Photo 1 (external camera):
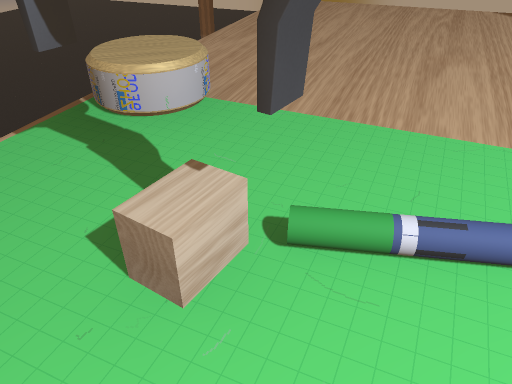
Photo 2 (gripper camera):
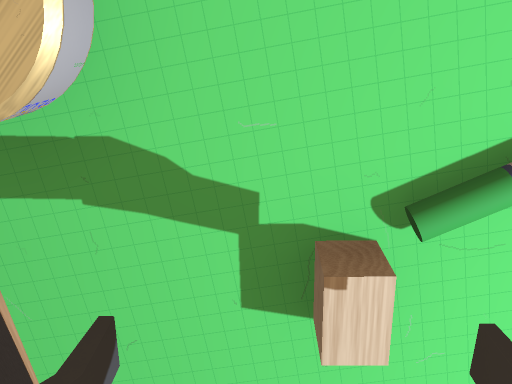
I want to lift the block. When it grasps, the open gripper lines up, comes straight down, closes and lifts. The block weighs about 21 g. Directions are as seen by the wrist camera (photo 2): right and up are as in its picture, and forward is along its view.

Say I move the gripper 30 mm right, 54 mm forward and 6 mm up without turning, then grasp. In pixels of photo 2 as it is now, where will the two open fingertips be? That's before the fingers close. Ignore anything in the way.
(226, 284) and (482, 289)

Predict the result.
It's held firmly, and lifts cleanly.
